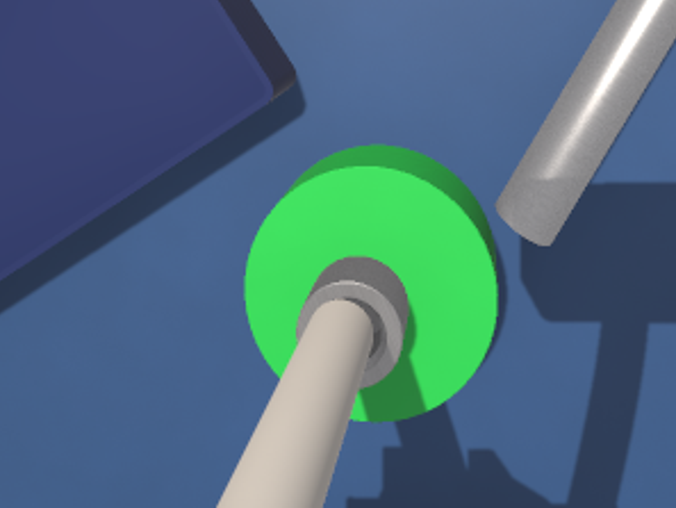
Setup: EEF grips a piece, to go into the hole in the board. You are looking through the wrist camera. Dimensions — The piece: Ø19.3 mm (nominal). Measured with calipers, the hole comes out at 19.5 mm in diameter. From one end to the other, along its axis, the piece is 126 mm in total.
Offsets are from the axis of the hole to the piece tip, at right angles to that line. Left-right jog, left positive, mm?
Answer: -2 mm
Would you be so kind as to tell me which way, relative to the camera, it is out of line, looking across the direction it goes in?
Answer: Toward the camera
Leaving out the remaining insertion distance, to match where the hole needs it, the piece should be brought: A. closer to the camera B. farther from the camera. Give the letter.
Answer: B
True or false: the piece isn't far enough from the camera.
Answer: True
